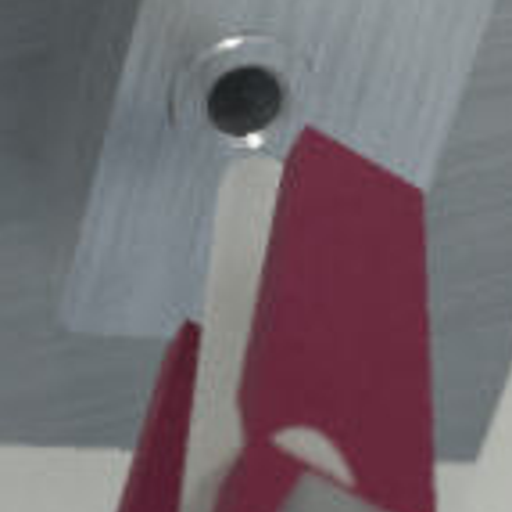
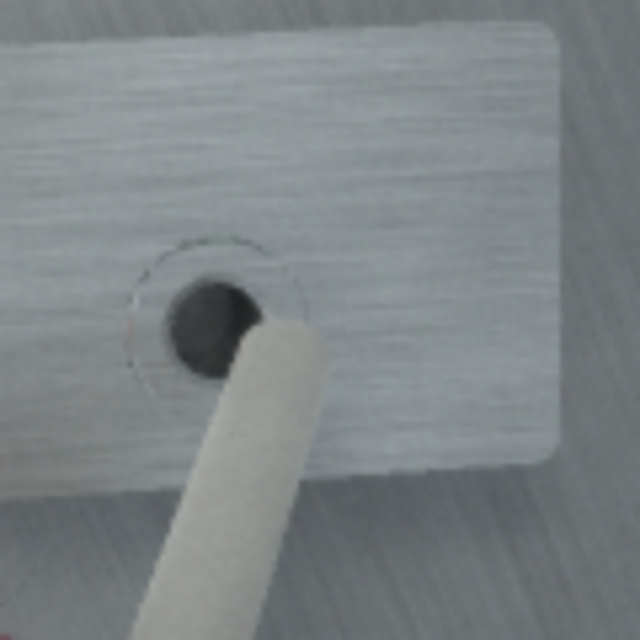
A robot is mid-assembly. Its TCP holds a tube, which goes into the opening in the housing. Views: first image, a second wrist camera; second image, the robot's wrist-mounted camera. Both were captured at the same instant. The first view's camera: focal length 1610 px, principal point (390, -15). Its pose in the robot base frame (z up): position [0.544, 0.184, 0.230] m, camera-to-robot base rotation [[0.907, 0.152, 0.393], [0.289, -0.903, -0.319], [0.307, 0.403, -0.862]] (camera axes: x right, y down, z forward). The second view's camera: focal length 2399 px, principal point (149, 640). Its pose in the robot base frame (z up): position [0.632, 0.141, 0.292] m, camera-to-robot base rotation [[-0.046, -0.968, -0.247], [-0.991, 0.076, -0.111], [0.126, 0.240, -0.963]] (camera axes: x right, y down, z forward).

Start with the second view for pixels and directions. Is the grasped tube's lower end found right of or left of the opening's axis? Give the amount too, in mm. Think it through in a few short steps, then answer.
Tip at (284, 361), opening at (220, 332)
Gap along the axis ≈ 14.1 mm
Pushed straight in, it lands at (257, 342)
Its miss has a component of 37.9 px right
Scale that way ≈ 10.52 px/mm
Offset = 37.9 / 10.52 = 3.6 mm
Answer: Right, 3.6 mm
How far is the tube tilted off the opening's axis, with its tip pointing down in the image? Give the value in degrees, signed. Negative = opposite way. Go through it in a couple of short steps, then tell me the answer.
Tip at (284, 361)
30 mm back along its center line: (227, 531)
If it were straight, that would be at (355, 412)
The difference has a component of 124.1 px down in the image
At about 12.79 px/mm, that's 124.1 / 12.79 = 9.7 mm
Its rear end leans asin(9.7 / 30) = 19° that way, so its tip points up in the image
Answer: -19
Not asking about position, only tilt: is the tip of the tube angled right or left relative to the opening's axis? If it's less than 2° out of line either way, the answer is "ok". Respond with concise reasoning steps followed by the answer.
Tip at (284, 361)
30 mm back along its center line: (227, 531)
If it were straight, that would be at (355, 412)
The difference has a component of 119.0 px left
At about 12.76 px/mm, that's 119.0 / 12.76 = 9.3 mm
Its rear end leans asin(9.3 / 30) = 18° that way, so its tip points right
Answer: Right
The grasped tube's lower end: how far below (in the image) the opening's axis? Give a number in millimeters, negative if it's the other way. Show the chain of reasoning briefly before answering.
Tip at (284, 361), opening at (220, 332)
Gap along the axis ≈ 14.1 mm
Pushed straight in, it lands at (257, 342)
Its miss has a component of 10.7 px down in the image
Scale that way ≈ 10.66 px/mm
Offset = 10.7 / 10.66 = 1.0 mm
Answer: 1.0
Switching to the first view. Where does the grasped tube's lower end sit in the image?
(257, 195)
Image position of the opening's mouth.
(246, 106)
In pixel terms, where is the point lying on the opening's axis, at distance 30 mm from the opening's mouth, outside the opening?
(316, 248)
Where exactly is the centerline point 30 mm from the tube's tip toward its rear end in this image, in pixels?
(260, 244)
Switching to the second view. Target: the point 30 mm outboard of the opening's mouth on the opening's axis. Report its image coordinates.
(276, 375)
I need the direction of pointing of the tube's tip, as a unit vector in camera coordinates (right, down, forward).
[0.20, -0.54, 0.82]
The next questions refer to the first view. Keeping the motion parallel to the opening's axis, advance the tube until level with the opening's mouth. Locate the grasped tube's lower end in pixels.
(229, 132)
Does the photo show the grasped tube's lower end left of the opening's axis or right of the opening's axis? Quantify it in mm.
Left, 3.1 mm
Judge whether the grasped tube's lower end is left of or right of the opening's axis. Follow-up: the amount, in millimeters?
Left, 3.1 mm
